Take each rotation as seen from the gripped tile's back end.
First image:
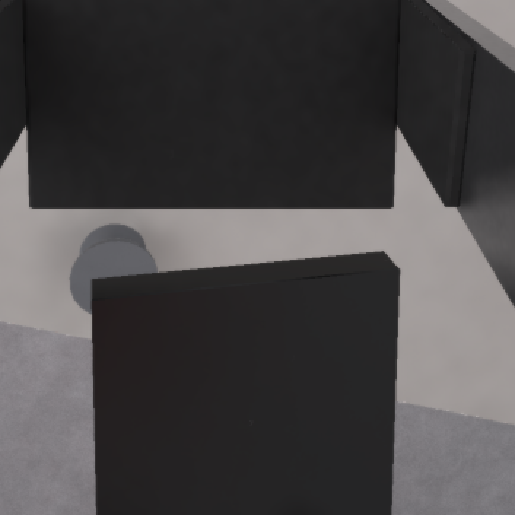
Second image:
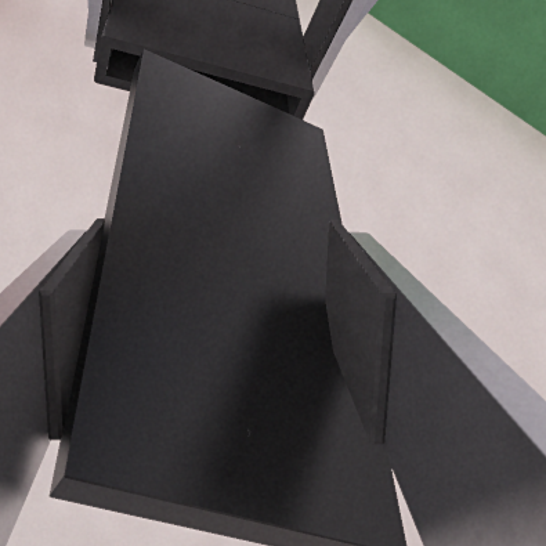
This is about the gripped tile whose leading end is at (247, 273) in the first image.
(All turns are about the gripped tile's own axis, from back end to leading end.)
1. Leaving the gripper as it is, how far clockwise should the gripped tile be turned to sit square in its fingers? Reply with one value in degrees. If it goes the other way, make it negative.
-26
